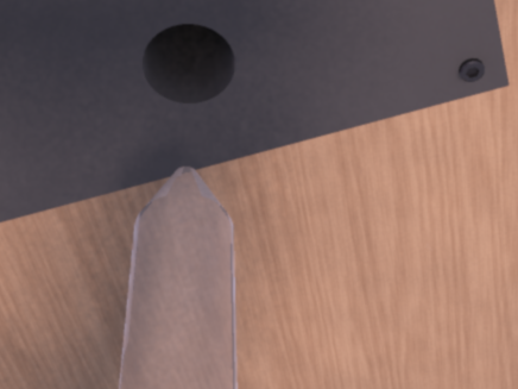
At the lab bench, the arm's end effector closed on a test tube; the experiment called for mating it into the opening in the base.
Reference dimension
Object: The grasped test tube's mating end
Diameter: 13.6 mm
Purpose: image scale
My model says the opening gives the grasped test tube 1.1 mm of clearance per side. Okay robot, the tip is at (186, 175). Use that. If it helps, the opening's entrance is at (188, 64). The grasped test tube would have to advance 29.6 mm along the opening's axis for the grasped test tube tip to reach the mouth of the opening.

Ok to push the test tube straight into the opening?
Yes. It's lined up and straight, so guide it straight in.
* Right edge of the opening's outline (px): (235, 66)
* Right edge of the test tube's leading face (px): (197, 176)
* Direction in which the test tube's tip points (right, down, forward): [0.03, -0.64, 0.77]
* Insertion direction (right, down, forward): [0.03, -0.64, 0.77]
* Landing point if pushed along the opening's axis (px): (190, 66)
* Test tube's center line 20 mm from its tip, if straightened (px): (182, 271)
